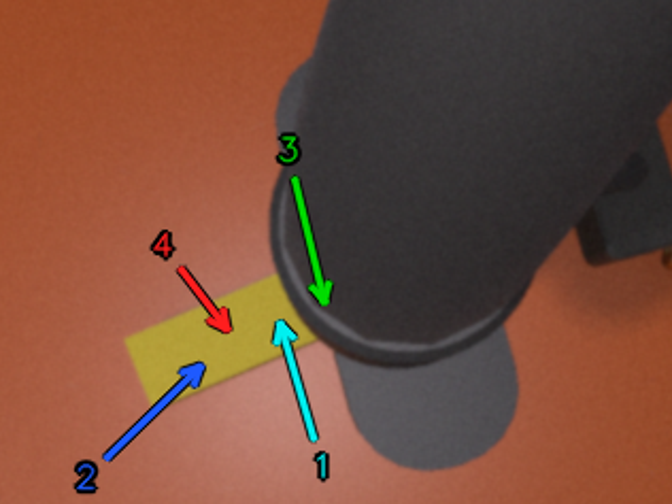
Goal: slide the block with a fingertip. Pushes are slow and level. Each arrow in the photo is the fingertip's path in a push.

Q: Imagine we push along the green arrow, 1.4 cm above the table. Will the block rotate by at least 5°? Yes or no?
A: Yes

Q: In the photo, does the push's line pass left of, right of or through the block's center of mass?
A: Right of it

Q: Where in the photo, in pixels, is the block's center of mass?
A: (232, 336)

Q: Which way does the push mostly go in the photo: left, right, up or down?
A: down
